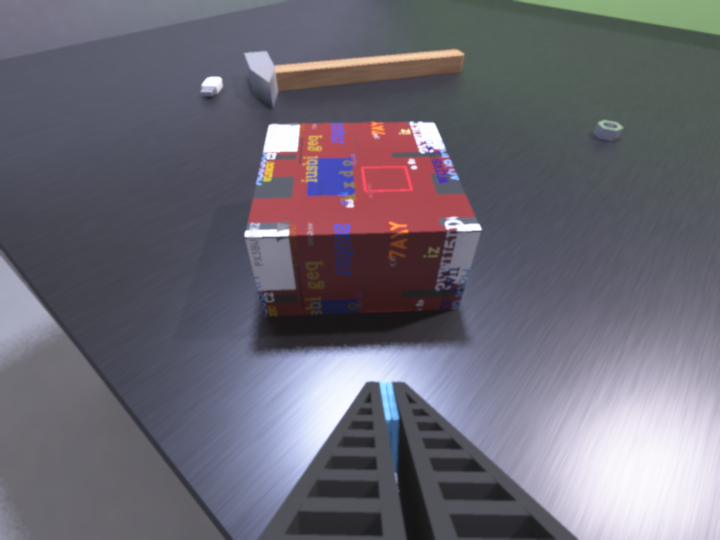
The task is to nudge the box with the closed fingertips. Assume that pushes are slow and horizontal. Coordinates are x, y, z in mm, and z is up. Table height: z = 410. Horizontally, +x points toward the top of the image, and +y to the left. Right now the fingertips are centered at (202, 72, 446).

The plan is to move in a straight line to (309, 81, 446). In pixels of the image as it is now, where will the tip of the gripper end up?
(359, 221)

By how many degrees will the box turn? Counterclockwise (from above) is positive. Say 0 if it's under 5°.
0

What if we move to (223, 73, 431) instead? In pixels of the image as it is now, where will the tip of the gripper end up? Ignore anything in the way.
(379, 374)

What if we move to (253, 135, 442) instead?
(240, 302)

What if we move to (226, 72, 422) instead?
(379, 379)

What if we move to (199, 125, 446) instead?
(234, 412)

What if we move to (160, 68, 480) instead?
(419, 508)

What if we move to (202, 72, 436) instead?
(383, 418)
